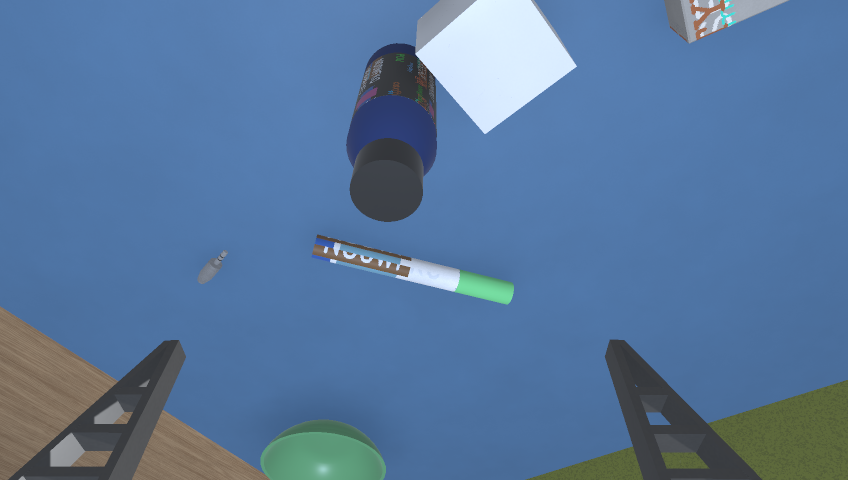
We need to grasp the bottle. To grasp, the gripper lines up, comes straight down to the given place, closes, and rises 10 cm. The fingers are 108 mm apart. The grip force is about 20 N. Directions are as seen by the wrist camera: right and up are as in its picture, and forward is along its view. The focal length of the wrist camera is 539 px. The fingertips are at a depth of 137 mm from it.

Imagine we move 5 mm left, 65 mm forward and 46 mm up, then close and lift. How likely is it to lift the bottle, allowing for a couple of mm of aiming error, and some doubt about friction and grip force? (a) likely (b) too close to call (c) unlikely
c
